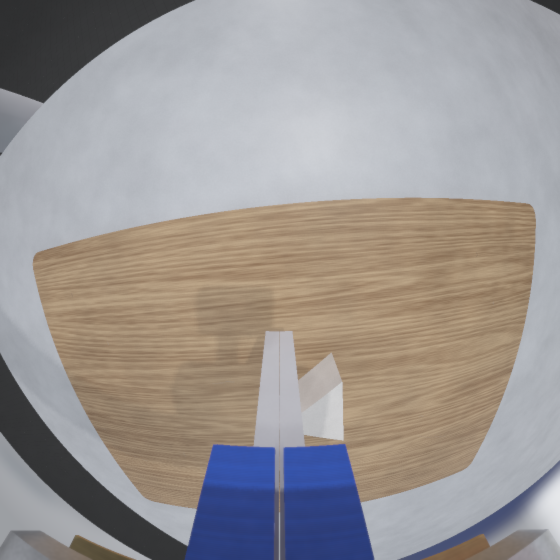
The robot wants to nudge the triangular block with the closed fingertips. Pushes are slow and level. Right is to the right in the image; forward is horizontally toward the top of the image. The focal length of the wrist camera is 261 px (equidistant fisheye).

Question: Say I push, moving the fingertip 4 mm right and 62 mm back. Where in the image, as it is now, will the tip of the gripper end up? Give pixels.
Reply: (284, 418)

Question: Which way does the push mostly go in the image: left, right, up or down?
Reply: down

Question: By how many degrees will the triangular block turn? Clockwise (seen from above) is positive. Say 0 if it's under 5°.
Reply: -24

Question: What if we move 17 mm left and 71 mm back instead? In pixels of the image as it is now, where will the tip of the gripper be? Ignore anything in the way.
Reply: (254, 427)

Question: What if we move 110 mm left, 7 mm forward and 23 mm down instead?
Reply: (123, 308)
